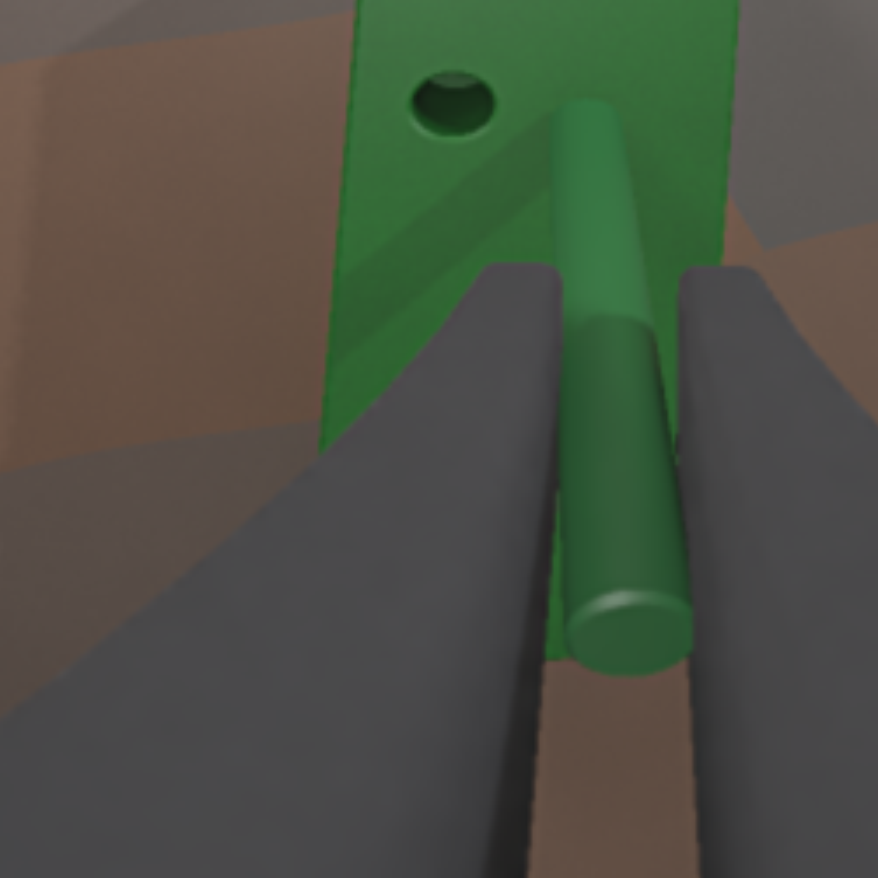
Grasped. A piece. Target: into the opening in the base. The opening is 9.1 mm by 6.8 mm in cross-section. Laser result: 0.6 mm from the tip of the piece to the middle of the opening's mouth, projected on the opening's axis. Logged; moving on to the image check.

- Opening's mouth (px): (452, 106)
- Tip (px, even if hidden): (585, 121)
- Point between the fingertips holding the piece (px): (619, 369)
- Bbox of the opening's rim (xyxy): [410, 75, 494, 138]
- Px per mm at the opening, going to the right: 9.4
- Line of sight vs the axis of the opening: 16°
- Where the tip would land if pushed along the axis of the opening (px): (584, 119)
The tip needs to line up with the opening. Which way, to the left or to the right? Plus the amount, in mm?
Left, 14.0 mm
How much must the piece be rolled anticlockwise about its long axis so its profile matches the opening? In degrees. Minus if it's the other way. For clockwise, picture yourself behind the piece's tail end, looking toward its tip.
-4
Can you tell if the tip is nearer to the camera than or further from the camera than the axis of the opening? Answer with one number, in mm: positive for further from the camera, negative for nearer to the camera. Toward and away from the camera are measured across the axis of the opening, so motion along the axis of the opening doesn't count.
3.8
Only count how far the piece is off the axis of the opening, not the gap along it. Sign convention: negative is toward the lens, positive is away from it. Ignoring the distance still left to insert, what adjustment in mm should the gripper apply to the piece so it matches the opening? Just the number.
-3.8
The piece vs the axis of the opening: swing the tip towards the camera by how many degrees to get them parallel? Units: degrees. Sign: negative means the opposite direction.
-10
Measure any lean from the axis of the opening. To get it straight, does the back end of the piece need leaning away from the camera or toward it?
Toward the camera
